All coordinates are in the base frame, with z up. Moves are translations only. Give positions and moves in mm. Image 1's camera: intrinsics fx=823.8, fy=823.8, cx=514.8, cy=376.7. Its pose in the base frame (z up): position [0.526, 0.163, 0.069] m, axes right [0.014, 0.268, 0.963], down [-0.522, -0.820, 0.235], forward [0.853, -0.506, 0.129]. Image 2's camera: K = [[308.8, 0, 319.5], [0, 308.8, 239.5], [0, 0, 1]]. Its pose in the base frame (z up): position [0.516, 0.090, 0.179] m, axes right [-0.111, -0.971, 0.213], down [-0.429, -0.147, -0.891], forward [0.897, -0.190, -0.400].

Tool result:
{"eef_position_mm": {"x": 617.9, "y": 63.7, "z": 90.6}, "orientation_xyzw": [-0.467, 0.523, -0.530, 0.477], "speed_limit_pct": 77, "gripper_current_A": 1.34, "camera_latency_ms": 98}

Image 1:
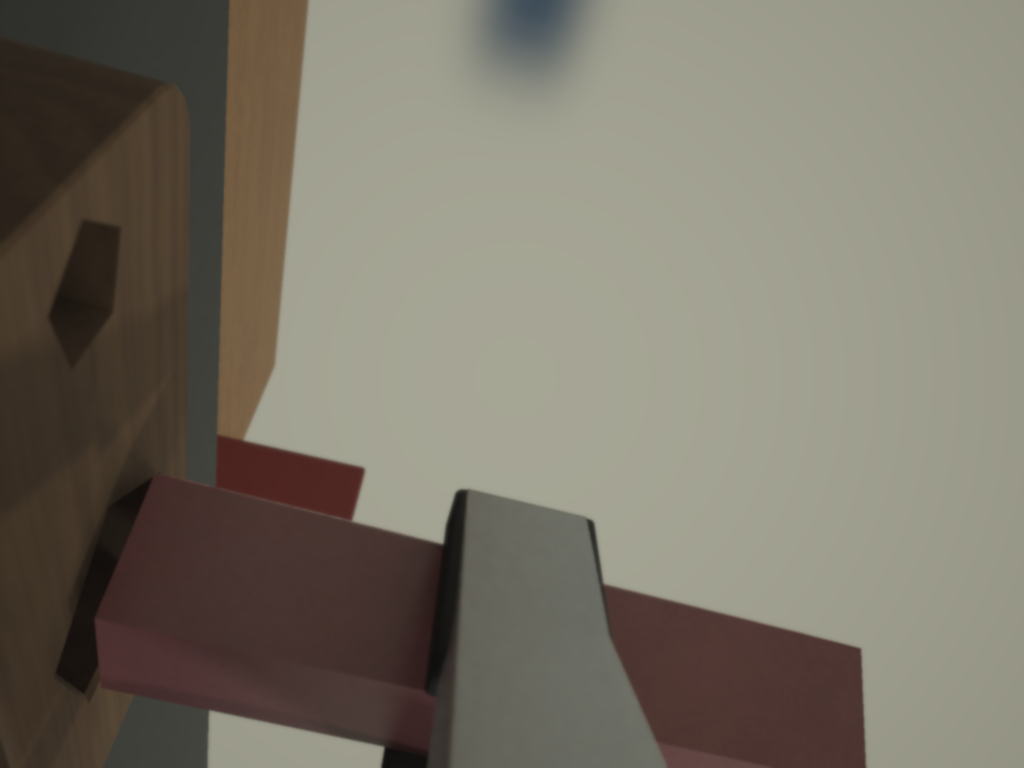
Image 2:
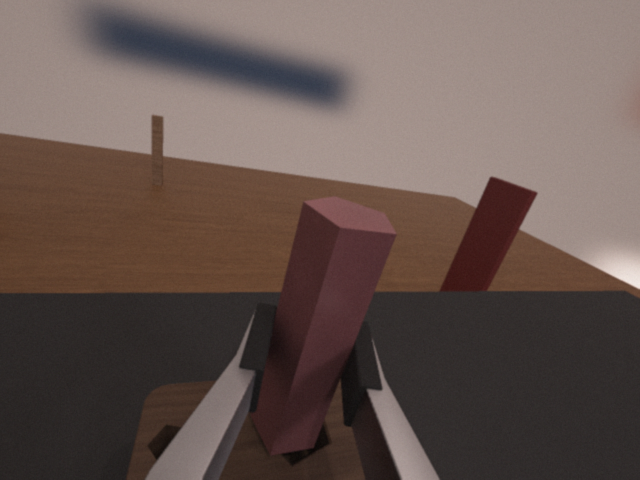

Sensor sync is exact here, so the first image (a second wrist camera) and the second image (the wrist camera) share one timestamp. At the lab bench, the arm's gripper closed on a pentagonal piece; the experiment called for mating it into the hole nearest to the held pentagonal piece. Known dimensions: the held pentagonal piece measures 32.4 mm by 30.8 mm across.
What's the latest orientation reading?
[-0.467, 0.523, -0.530, 0.477]
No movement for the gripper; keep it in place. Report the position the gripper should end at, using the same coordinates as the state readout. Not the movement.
{"x": 617.9, "y": 63.7, "z": 90.6}
